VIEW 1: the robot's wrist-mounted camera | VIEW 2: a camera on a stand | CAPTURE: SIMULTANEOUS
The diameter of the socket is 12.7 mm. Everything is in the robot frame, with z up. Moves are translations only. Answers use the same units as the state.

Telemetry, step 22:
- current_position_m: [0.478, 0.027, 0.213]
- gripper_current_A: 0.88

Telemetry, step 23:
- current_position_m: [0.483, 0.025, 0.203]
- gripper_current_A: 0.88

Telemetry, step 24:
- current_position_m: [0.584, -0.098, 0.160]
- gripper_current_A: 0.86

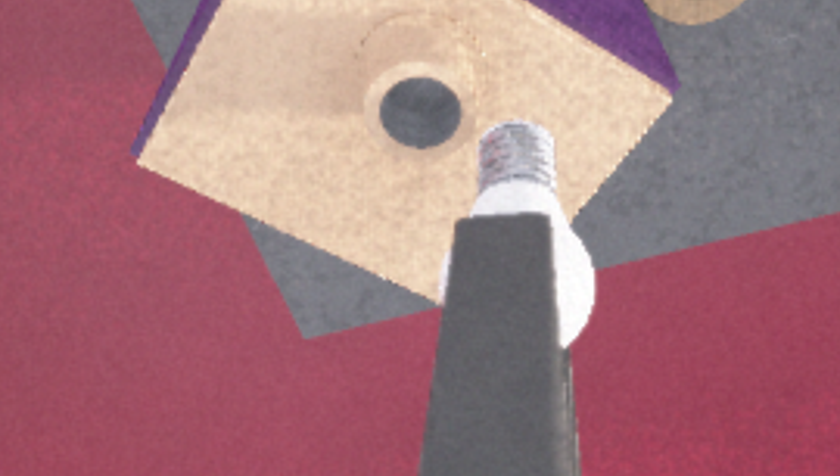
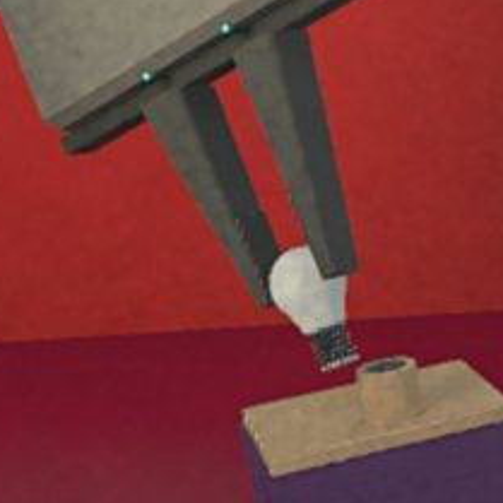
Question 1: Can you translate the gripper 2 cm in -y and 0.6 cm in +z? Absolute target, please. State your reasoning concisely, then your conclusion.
Now at [0.584, -0.098, 0.160]
Move by [0.000, -0.020, 0.006]
x: 0.584 + 0.000 = 0.584
y: -0.098 - 0.020 = -0.118
z: 0.160 + 0.006 = 0.166
Answer: [0.584, -0.118, 0.166]
